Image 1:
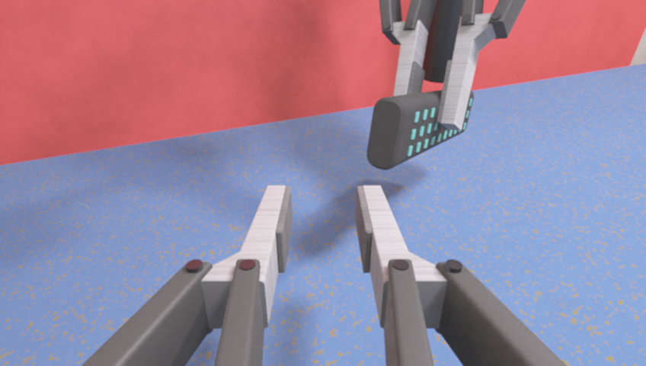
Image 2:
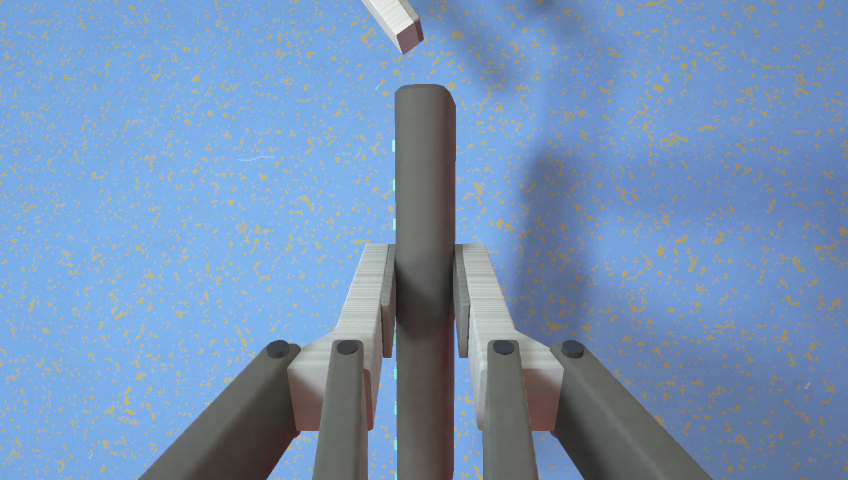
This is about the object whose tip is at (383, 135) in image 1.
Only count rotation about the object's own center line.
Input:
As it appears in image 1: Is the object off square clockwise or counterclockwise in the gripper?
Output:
Clockwise
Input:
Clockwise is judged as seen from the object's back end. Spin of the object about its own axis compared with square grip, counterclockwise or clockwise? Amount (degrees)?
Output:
8.3° counterclockwise
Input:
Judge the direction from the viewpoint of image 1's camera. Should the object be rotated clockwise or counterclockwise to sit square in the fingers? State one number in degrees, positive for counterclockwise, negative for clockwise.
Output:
8.3
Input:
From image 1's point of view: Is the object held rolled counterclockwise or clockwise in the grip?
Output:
Clockwise
